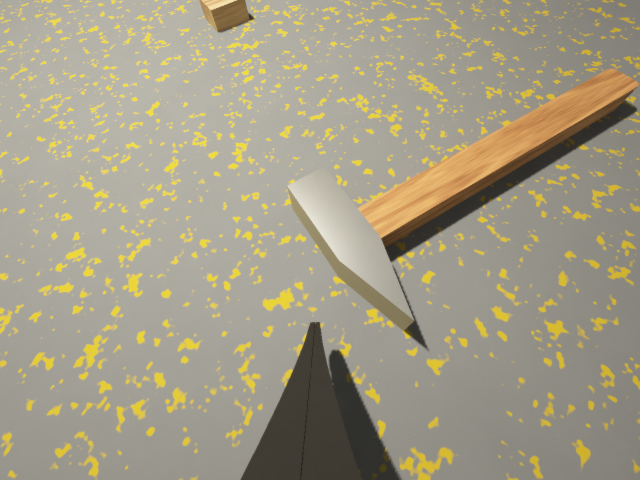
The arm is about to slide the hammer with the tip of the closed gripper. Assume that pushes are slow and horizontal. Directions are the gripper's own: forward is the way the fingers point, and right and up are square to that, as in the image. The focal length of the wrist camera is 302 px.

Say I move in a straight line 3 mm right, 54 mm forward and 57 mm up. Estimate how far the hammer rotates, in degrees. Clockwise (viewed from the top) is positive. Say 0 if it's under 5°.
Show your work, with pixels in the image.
The push goes from (315, 328) to (320, 200).
In the image, it goes mostly up.
The center of mass is at (365, 224). Projected to the push's height, it's at (367, 216).
The push's line passes left of the center of mass.
Pushing up, left of the center of mass, turns it clockwise.
Answer: 11
